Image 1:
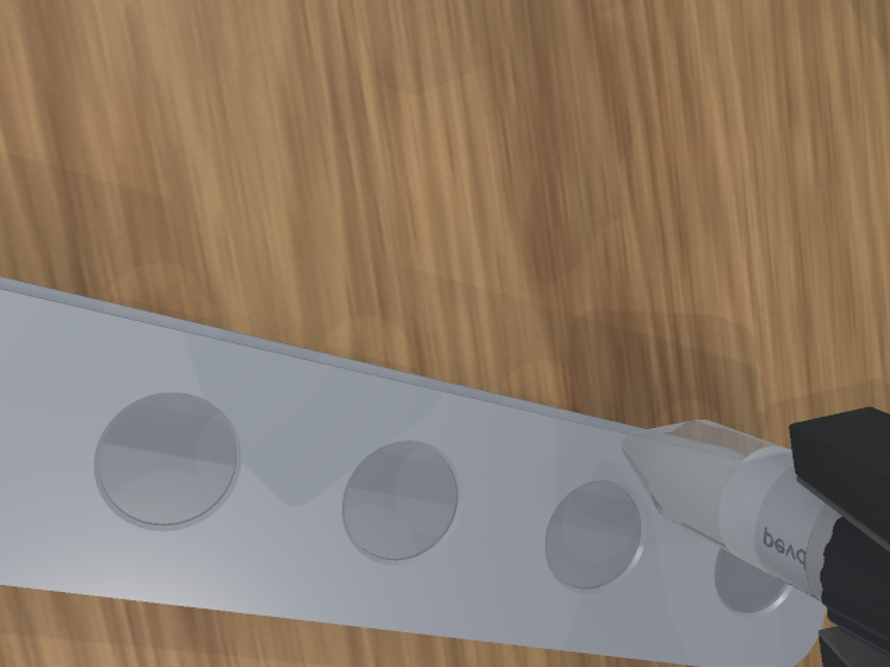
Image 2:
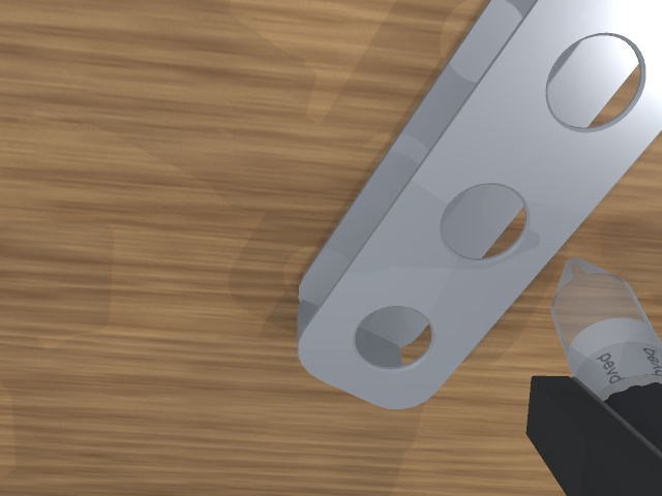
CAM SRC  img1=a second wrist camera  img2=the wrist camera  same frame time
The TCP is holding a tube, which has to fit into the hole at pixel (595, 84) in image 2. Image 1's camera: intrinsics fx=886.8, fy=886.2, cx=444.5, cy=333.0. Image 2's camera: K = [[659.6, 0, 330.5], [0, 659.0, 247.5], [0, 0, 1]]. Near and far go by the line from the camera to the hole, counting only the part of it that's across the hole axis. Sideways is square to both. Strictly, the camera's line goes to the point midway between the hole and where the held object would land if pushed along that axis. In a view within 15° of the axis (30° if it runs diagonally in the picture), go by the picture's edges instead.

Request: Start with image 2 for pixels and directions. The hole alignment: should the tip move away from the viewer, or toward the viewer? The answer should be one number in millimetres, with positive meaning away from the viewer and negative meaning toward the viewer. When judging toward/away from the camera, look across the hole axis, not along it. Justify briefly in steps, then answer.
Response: Image 2: tip at [574, 265], hole at [595, 84]
Image 1: tip at [631, 444], hole at [404, 503]
Let g be the gap along the axis, d the offset away from image 2's camera, and s the offset to the right in image 2
s ≈ -29.2 mm
In image 2 it looks 20.8 mm out along the axis: 0.46 g + 0.87 d + 0.18 s = 20.8
In image 1 it looks 22.8 mm out along the axis: 0.42 g - 0.27 d - 0.87 s = 22.8
Solving: g = 9.7 mm, d = 24.8 mm
Answer: -24.8
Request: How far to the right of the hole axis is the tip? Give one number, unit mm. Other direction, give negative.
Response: -29.2
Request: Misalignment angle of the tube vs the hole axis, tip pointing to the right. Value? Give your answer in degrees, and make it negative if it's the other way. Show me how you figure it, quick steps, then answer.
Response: Tip at [574, 265]
30 mm back along its center line: [613, 355]
If it were straight, that would be at [633, 345]
The difference has a component of 20.3 px to the left
At about 5.48 px/mm, that's 20.3 / 5.48 = 3.7 mm
Its rear end leans asin(3.7 / 30) = 7° that way, so its tip points to the right
Answer: +7
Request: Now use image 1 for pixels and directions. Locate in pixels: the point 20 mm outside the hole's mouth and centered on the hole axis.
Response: [447, 541]
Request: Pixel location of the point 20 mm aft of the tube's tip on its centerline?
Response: [716, 482]
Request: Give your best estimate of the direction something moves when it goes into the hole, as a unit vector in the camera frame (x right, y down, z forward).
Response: [-0.36, -0.10, 0.93]
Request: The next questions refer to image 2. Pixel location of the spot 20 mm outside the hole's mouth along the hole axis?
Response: [638, 112]
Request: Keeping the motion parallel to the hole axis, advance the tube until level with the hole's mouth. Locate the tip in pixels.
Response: [559, 244]
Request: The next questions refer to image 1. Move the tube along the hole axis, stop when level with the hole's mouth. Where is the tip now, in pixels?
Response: [600, 432]
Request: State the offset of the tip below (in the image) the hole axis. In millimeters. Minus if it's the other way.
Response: -27.2
